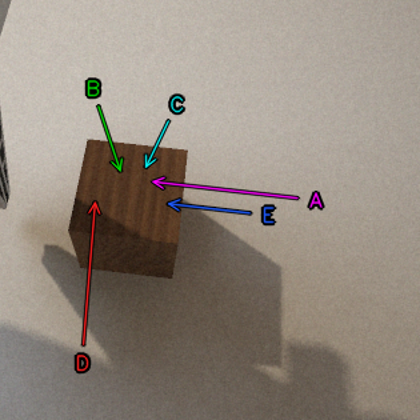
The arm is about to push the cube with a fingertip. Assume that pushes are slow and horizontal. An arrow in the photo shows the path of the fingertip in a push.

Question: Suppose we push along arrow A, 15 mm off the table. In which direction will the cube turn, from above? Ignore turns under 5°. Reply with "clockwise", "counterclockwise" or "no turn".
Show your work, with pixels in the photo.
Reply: The push goes from [297, 198] to [153, 181].
In the photo, it goes mostly left.
The center of mass is at [131, 211]. Projected to the push's height, it's at [131, 216].
The push's line passes above the center of mass.
Pushing left, above the center of mass, turns it counterclockwise.
Answer: counterclockwise
